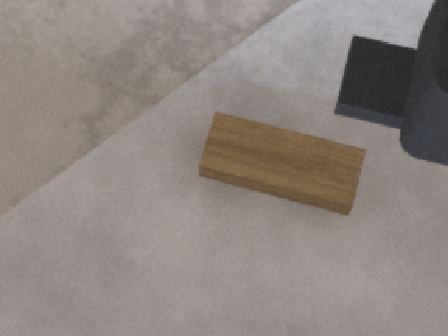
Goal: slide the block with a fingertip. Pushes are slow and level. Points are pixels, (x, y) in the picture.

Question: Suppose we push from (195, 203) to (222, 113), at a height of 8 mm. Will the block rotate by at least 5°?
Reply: Yes

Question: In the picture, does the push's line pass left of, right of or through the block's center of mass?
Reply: Left of it

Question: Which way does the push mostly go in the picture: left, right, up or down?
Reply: up
